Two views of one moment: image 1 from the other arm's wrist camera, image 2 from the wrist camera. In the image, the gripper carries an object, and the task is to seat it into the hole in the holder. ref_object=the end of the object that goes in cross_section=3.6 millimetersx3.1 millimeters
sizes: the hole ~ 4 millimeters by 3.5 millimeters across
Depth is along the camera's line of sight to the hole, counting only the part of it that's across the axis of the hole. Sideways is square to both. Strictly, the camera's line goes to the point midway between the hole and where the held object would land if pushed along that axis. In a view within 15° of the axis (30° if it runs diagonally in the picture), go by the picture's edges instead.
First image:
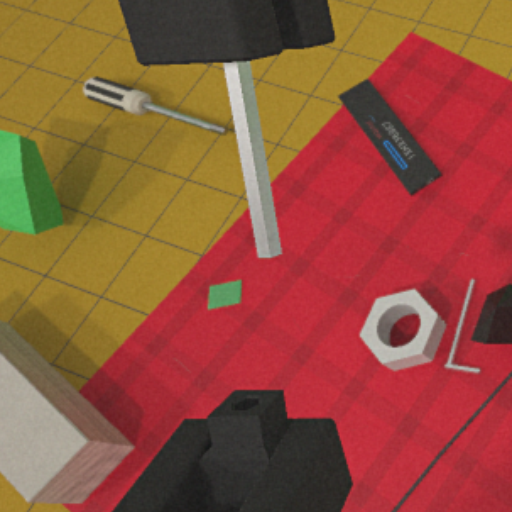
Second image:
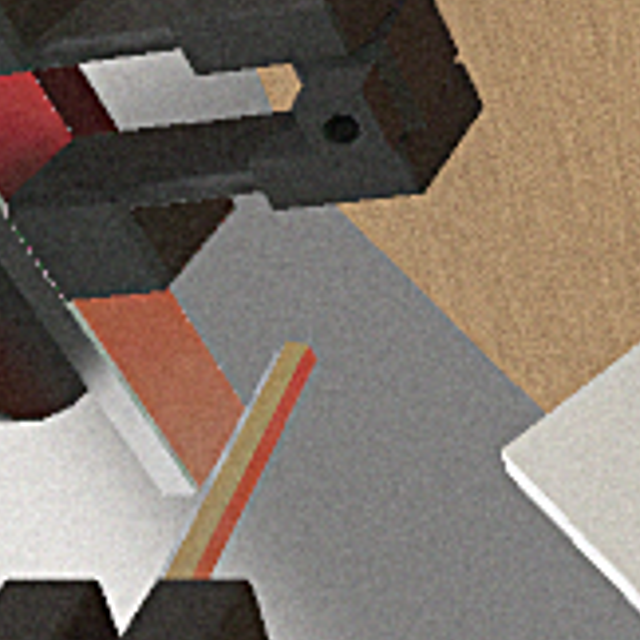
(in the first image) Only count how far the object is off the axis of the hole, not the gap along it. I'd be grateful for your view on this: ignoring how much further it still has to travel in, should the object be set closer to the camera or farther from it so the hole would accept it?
farther

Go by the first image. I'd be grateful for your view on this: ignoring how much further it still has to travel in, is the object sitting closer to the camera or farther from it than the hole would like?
closer

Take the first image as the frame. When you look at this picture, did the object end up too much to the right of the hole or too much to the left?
right

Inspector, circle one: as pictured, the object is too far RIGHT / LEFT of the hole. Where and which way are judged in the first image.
Right

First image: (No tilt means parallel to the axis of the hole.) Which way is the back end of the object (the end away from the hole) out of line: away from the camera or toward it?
Toward it

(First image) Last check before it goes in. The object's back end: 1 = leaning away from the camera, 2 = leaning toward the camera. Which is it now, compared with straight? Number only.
2

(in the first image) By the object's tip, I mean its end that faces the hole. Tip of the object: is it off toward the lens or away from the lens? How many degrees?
Away from the lens, 4°
